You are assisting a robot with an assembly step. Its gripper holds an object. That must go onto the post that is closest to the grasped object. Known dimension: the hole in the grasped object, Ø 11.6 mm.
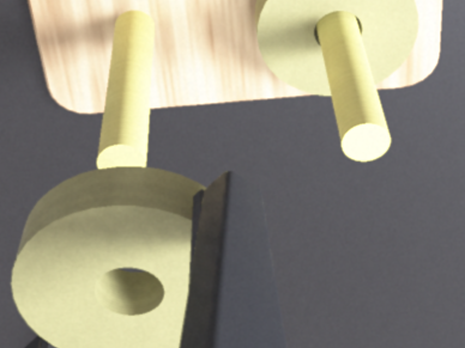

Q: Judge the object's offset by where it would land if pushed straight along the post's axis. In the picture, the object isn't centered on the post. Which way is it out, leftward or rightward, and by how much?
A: Rightward, 3.8 mm
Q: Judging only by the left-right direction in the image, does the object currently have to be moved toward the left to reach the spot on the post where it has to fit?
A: Yes
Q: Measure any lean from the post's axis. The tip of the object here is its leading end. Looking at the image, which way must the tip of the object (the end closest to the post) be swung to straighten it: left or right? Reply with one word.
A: left
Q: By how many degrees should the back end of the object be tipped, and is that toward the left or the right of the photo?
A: 2°, toward the right.
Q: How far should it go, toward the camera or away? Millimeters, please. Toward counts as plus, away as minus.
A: -3.1 mm
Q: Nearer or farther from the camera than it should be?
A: nearer
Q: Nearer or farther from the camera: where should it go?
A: farther
